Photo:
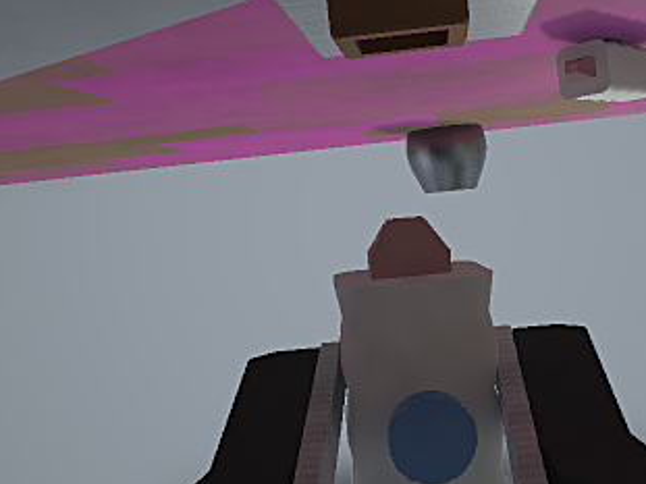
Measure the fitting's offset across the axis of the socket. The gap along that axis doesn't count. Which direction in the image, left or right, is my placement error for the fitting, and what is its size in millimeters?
Left, 1.7 mm
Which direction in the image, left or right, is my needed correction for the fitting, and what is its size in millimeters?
Right, 1.7 mm
